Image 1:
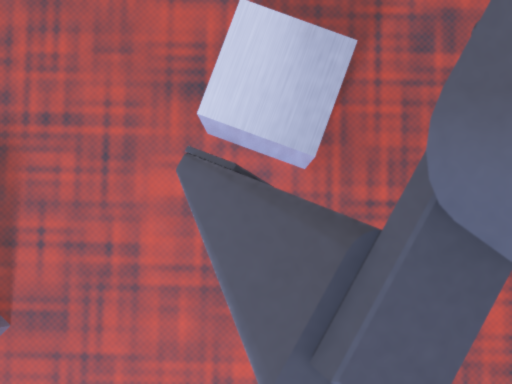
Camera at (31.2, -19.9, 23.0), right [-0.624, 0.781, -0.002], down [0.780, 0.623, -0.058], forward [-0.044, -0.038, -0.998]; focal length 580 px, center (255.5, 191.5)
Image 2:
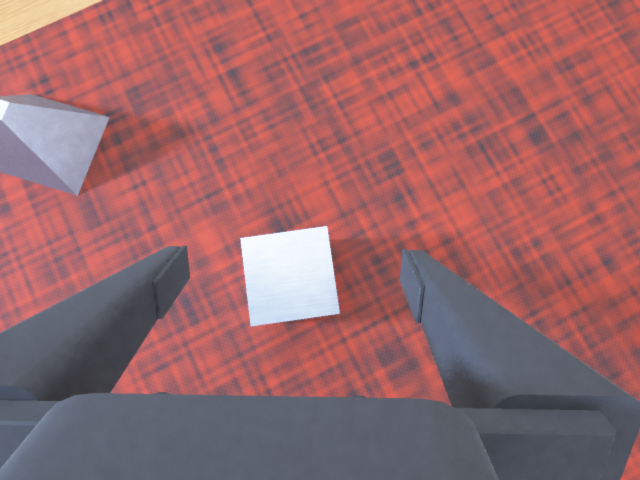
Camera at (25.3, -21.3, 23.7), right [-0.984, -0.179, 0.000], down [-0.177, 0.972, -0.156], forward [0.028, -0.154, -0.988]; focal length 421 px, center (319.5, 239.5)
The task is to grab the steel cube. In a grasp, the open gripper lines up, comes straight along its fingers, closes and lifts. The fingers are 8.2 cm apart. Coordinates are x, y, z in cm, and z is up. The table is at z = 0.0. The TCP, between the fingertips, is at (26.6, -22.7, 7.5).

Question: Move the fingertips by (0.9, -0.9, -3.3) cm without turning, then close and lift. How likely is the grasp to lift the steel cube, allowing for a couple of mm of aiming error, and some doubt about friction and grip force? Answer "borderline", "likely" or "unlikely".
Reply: likely
